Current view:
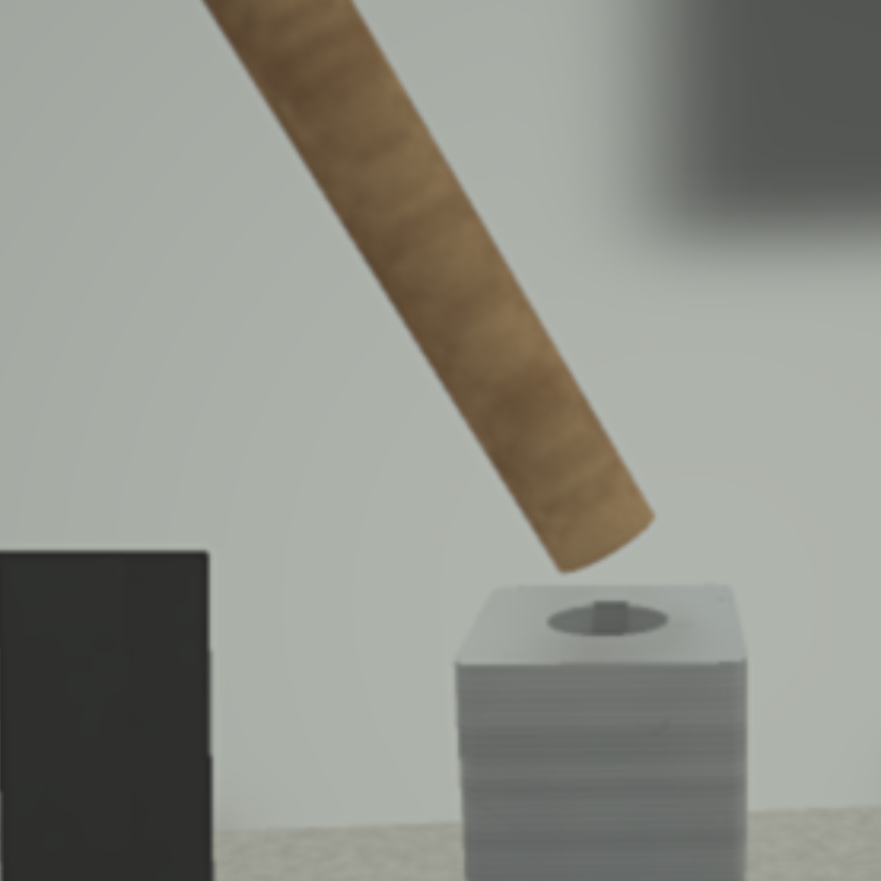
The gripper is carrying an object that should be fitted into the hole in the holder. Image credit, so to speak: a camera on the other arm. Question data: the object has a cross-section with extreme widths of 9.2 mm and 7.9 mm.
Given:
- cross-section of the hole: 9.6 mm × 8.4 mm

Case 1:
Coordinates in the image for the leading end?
[606, 542]

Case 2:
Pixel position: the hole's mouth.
[607, 619]

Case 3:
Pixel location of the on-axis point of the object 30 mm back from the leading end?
[366, 146]

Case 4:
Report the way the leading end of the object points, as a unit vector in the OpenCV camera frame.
[0.49, 0.82, 0.30]

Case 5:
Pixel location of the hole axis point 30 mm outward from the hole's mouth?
[598, 157]

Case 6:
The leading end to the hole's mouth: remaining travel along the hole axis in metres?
0.0047 m

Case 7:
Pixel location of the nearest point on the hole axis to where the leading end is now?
[606, 553]

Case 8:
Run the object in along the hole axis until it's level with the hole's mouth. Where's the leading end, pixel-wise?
[607, 606]

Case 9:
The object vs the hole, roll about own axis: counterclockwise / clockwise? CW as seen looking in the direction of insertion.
counterclockwise

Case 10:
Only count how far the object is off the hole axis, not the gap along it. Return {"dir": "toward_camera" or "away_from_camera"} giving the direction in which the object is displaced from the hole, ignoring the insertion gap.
{"dir": "away_from_camera"}

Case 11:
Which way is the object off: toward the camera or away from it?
Away from the camera, 3.7 mm.

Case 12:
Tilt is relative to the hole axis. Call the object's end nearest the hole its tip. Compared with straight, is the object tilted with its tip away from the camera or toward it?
It's tilted with its tip away from the camera.

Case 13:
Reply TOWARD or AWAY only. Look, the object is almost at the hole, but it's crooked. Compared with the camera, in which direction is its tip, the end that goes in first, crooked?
AWAY

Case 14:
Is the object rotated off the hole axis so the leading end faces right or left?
right

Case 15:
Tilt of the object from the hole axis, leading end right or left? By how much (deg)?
right, 29°
